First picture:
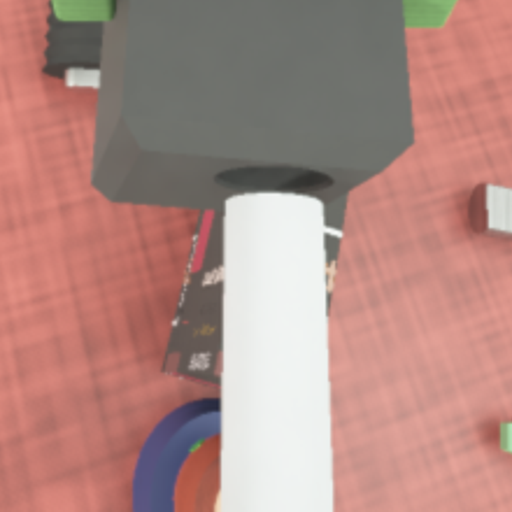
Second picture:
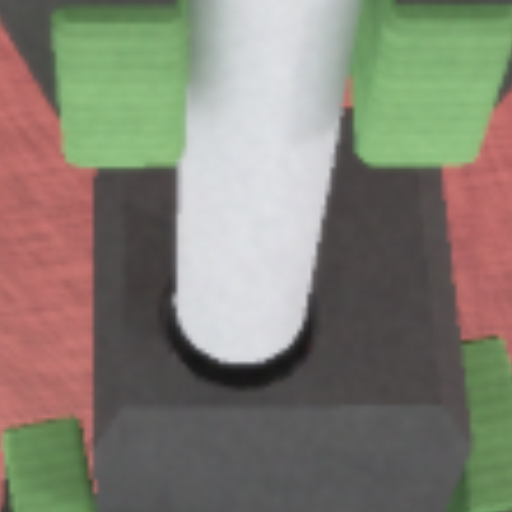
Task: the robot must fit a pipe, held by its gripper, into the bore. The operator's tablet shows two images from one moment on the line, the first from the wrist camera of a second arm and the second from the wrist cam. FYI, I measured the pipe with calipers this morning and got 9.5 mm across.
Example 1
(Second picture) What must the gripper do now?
It's lined up and straight, so slide it straight in.
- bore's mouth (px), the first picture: [273, 180]
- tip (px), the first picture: [273, 204]
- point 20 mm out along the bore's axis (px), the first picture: [275, 405]
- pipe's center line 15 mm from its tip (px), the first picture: [275, 371]
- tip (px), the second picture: [240, 302]
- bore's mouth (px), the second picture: [239, 314]
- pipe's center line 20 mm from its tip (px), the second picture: [253, 173]
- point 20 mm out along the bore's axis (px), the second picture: [252, 190]
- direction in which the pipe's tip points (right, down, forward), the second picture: [0.02, 0.54, 0.84]
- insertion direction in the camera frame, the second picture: [0.02, 0.54, 0.84]
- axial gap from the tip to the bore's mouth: 2.3 mm
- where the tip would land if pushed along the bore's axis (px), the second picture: [239, 314]
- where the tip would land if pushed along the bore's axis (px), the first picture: [273, 180]
